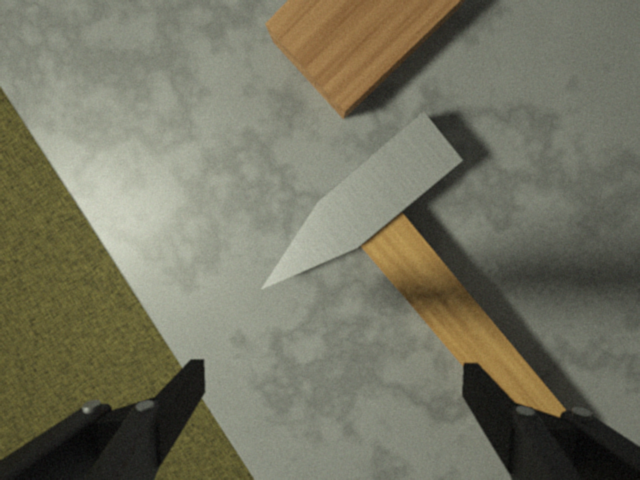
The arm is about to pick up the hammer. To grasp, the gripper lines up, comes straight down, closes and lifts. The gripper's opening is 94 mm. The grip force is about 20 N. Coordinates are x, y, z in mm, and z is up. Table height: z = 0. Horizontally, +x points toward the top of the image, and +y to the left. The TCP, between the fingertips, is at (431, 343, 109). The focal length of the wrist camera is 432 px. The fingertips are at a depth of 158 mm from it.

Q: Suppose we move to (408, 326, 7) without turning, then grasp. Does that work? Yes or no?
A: No

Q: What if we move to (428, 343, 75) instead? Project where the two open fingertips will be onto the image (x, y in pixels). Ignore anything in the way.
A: (227, 347) and (439, 349)
